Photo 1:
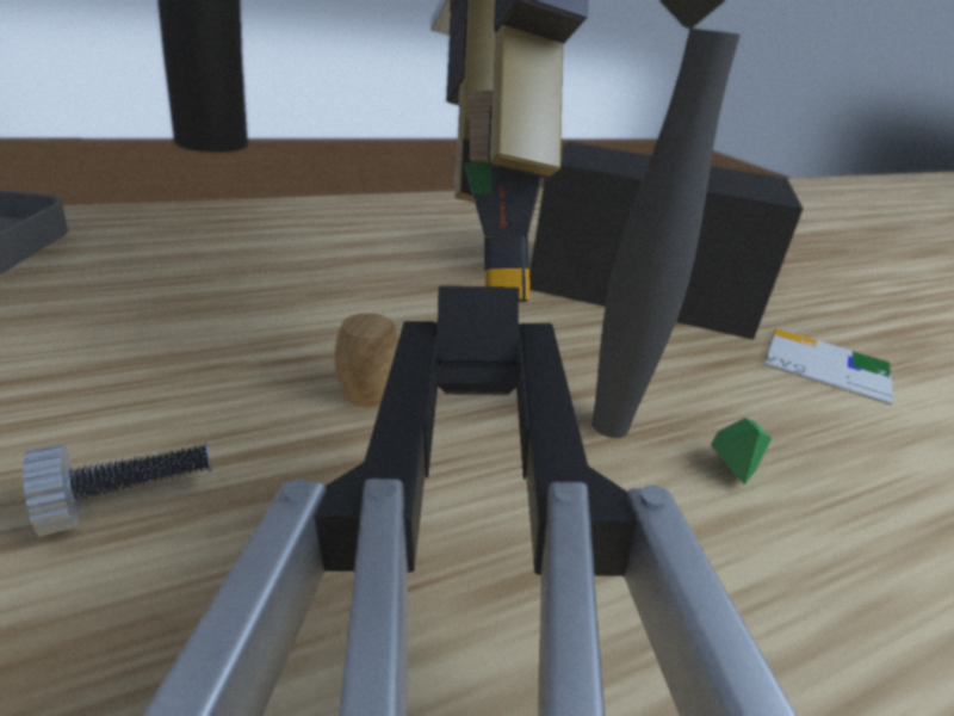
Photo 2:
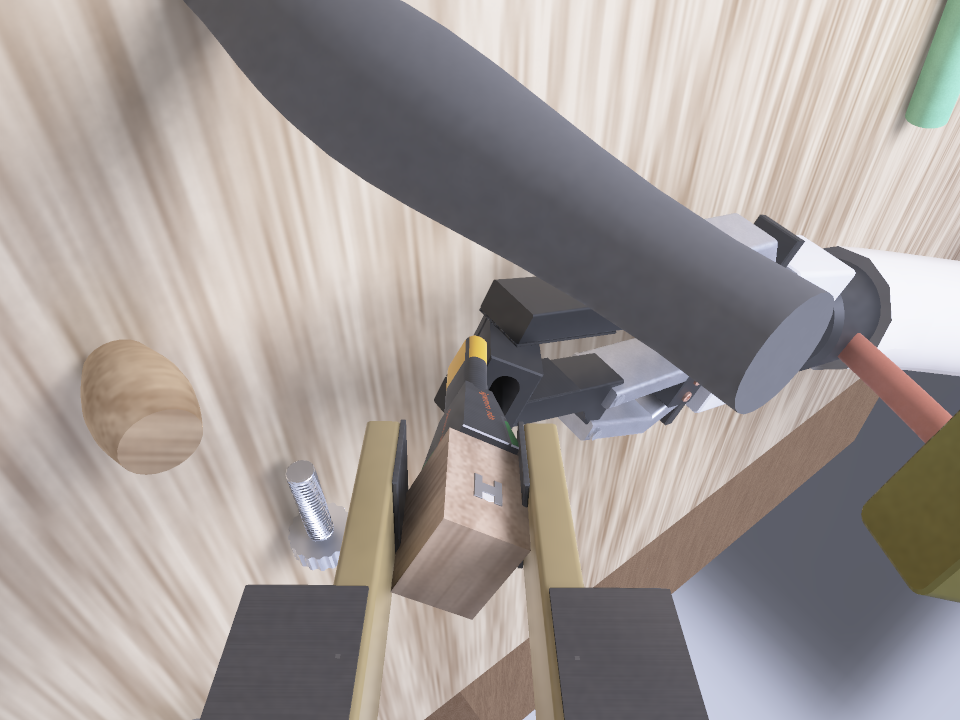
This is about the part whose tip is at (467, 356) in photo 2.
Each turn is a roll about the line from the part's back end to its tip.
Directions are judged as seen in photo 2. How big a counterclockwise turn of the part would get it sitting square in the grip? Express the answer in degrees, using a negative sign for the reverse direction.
+27
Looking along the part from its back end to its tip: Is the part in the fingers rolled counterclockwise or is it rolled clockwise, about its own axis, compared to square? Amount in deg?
clockwise, 27°
